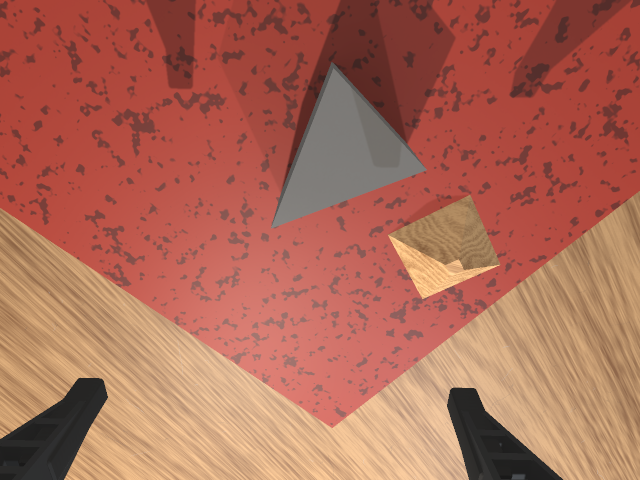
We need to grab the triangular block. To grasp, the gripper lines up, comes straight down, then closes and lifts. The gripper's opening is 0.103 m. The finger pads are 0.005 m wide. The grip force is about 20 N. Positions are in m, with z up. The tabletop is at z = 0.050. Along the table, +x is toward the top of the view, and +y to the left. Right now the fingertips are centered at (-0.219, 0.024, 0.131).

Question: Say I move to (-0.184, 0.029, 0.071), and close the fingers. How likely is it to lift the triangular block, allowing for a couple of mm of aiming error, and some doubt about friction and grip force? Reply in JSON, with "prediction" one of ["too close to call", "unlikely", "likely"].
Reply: {"prediction": "too close to call"}

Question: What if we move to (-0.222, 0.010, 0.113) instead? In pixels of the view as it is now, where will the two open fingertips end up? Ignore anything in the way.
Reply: (174, 354) and (475, 362)

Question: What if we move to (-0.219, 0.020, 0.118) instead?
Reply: (138, 359) and (452, 367)
